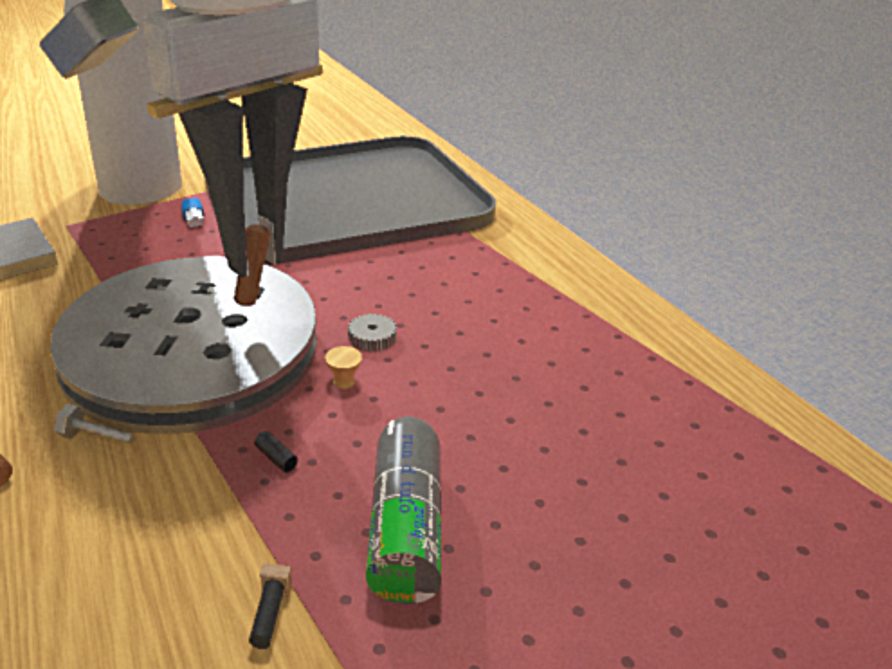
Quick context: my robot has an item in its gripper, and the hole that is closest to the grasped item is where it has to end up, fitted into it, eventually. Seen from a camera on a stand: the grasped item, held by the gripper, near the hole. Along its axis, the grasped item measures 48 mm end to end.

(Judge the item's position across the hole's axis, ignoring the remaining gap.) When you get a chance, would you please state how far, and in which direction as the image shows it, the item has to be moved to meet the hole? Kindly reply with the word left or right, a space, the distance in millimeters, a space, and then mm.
left 6 mm

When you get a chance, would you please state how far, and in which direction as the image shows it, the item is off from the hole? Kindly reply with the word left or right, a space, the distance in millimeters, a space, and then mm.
right 6 mm

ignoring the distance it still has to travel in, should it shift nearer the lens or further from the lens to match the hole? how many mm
further from the lens, 6 mm

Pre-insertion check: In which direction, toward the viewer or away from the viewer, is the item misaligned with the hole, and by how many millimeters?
Toward the viewer, 6 mm

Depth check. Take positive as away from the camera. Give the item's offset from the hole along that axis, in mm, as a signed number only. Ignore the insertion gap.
-6

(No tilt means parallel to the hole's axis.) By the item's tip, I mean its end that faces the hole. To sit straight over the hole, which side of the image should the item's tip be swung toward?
Right

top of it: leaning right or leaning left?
right
